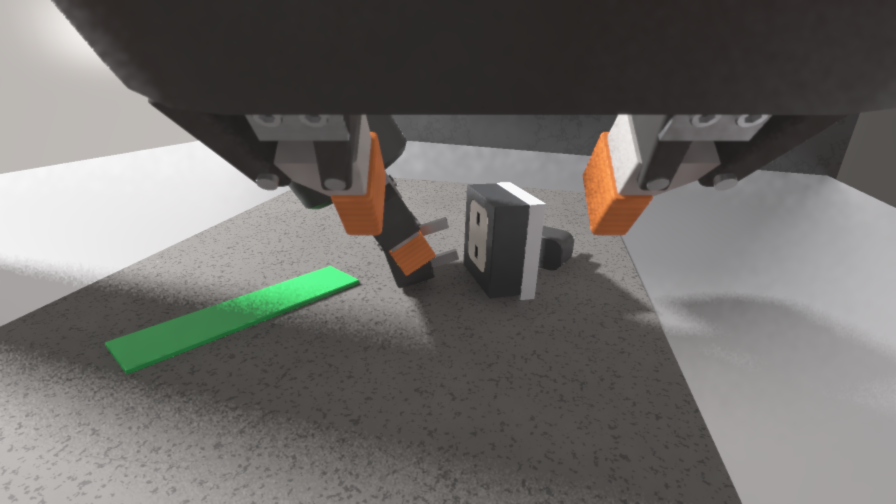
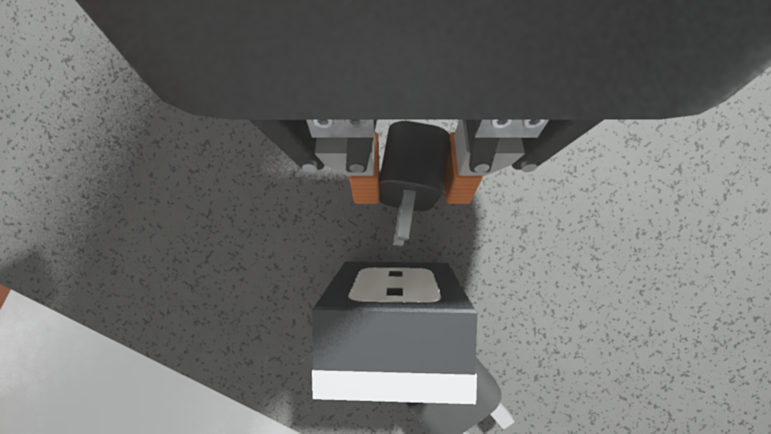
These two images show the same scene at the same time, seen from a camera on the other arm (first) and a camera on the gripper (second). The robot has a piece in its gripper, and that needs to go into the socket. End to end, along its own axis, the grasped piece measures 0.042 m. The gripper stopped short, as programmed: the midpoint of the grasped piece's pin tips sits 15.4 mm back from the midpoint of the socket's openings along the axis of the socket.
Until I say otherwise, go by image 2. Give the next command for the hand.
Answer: Tilt the piece's rear end 9° left and 18° closer to the camera, pivoting on its leading end. Turn it 3° clockwise, as seen from its rear end. Move the piece 2 mm left and 1 mm closer to the camera. Then push it straight in.
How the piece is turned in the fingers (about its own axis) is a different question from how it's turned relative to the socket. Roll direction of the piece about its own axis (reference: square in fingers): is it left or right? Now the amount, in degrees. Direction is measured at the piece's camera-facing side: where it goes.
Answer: 2° right
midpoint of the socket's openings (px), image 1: (477, 235)
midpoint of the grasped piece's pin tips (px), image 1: (452, 238)
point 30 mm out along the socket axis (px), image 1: (430, 238)
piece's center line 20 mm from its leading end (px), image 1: (422, 247)
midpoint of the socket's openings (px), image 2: (395, 281)
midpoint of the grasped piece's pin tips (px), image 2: (399, 242)
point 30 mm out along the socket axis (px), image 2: (395, 205)
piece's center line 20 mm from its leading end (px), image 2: (407, 194)
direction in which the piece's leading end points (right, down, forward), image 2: [-0.17, 0.97, -0.19]
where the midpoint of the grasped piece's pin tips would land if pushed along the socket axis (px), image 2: (399, 280)
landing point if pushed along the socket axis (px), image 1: (476, 236)
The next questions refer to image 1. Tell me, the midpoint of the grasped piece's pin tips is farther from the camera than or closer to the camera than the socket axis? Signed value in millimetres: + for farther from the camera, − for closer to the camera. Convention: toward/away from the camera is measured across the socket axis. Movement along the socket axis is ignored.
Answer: +2
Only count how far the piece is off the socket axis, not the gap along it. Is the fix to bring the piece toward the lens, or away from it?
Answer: Toward the lens, 2 mm.
